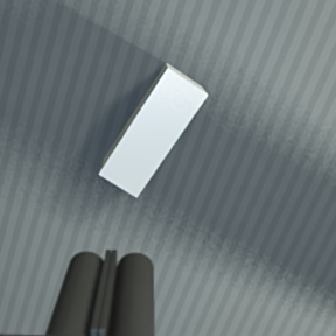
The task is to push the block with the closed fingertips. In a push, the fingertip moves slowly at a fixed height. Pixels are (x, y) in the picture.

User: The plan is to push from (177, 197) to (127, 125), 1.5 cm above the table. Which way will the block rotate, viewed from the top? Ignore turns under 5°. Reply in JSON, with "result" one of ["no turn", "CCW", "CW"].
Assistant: {"result": "CW"}
